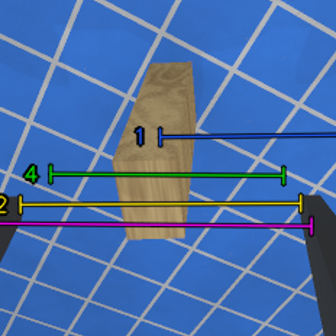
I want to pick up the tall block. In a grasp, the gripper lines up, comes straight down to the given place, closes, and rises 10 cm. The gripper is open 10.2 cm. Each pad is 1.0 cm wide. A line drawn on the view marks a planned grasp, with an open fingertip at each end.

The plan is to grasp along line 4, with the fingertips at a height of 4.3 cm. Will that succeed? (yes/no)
yes
